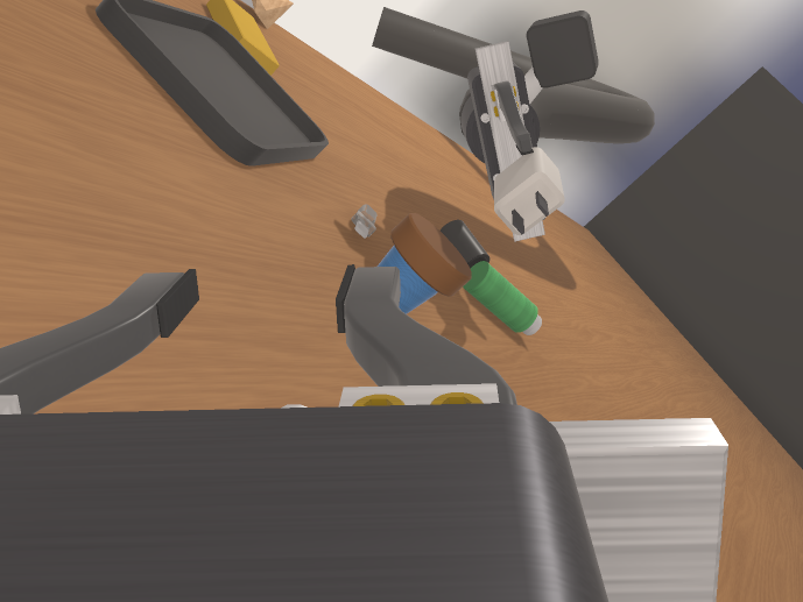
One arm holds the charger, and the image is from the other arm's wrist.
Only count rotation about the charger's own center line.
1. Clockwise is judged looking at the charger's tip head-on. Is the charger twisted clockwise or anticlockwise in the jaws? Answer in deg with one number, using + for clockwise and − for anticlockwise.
-28
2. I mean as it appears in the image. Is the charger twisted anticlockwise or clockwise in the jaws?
Anticlockwise
